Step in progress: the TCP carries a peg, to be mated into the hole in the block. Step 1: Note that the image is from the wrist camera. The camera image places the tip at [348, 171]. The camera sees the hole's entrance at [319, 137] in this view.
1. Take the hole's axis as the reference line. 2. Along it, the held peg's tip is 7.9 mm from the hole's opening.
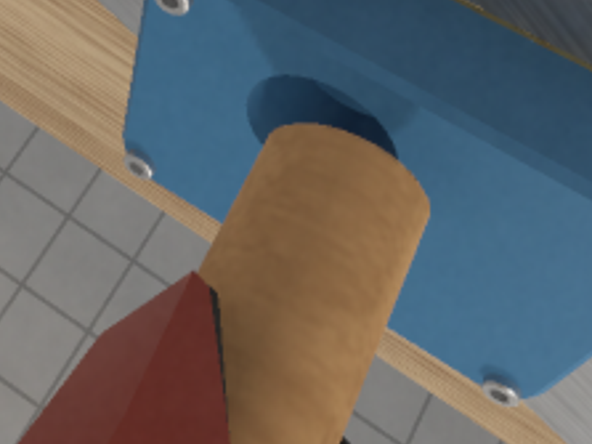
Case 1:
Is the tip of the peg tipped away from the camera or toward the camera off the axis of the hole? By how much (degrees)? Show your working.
If it were straight, the peg would be seen about 56° from end-on
It's seen about 65° from end-on
Its tail end leans 65 - 56 = 9° away from the camera, so its tip points toward the camera
Answer: toward, 9 degrees

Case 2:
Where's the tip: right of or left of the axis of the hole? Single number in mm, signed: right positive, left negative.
5.8

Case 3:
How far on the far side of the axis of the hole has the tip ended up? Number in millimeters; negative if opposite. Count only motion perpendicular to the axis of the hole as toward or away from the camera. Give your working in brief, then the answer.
Tip at [348, 171], hole at [319, 137]
Gap along the axis ≈ 7.9 mm
Pushed straight in, it lands at [371, 130]
Its miss has a component of 33.2 px toward the camera
Scale that way ≈ 4.12 px/mm
Offset = 33.2 / 4.12 = 8.1 mm
Answer: -8.1

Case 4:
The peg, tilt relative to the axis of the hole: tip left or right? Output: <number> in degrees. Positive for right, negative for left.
-4

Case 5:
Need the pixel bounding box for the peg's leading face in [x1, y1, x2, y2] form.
[277, 123, 424, 217]

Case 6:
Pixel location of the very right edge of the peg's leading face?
[421, 209]

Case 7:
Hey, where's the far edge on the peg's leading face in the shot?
[331, 197]

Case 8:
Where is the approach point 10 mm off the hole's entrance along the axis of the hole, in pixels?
[289, 187]

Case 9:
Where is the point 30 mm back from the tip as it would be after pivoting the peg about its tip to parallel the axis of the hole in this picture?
[242, 362]

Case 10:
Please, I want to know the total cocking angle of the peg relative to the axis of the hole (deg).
10 degrees
